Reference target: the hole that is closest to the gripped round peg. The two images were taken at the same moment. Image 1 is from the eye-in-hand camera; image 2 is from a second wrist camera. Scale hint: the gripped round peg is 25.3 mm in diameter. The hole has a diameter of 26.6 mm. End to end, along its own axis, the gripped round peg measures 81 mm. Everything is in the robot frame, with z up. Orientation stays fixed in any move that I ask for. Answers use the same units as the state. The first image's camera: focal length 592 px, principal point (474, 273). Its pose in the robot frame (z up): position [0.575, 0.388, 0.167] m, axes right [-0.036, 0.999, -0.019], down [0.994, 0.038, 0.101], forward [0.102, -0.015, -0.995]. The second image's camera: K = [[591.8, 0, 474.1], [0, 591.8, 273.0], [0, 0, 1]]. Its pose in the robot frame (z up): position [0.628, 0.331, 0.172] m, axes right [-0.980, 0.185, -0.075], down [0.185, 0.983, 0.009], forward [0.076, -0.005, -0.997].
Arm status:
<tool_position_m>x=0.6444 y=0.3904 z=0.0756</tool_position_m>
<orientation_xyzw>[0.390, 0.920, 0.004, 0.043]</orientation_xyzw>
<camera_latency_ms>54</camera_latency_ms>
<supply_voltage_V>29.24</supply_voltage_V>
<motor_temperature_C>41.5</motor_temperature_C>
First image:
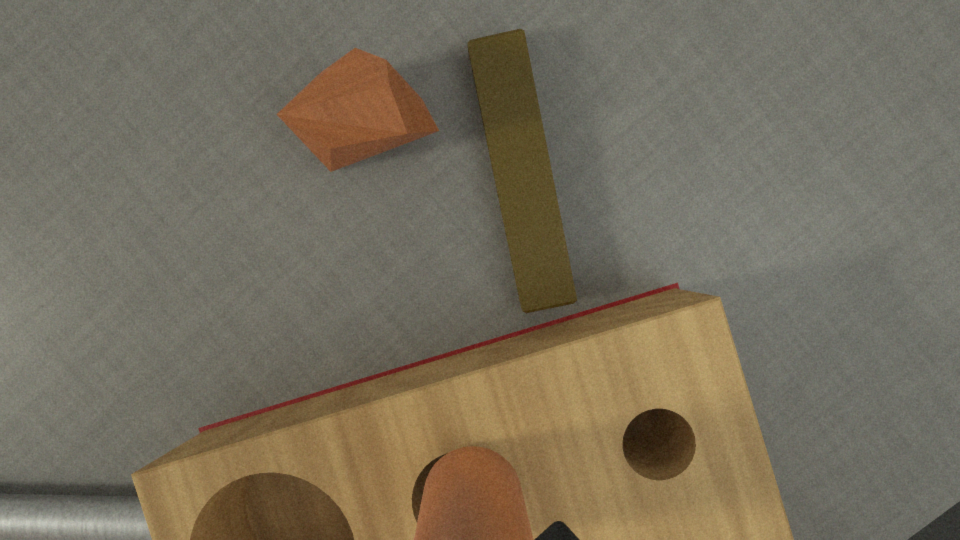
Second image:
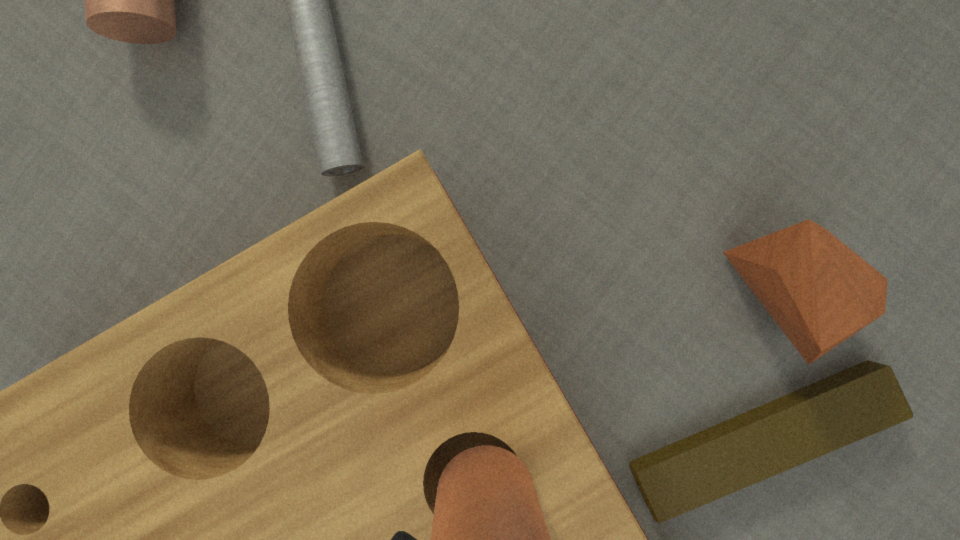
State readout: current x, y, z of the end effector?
x=0.6444 y=0.3904 z=0.0756
